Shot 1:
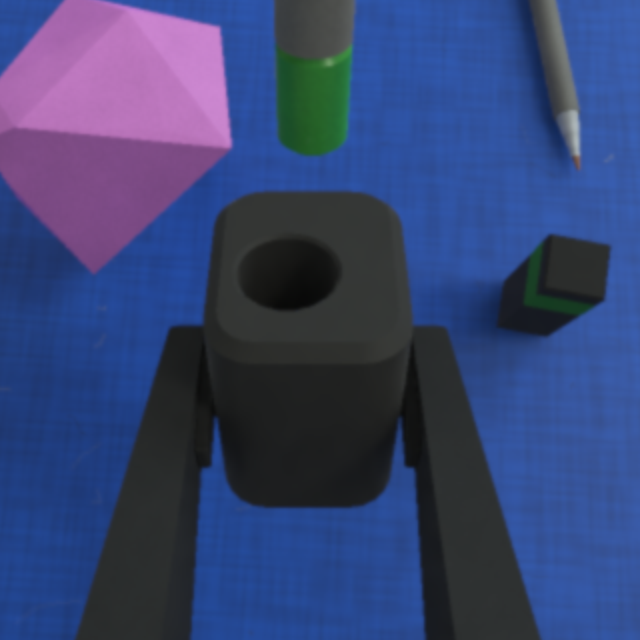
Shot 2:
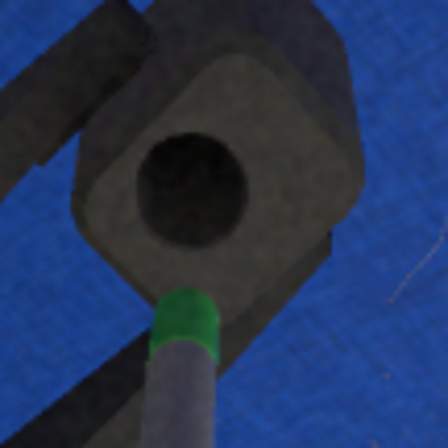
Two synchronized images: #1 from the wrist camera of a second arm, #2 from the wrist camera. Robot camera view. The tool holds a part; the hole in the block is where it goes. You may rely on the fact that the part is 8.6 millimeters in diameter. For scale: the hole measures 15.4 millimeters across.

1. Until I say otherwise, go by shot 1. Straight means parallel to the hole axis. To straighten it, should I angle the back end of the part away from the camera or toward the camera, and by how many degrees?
Away from the camera, 2.6 degrees
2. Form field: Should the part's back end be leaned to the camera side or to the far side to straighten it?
The back end should be leaned 2.6° to the far side.
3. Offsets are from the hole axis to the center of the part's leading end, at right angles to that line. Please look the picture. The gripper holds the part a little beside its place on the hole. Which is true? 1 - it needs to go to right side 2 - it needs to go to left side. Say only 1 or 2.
2
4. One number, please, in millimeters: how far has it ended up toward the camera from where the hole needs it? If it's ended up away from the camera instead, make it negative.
+3.8 mm
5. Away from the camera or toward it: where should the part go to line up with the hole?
Away from it
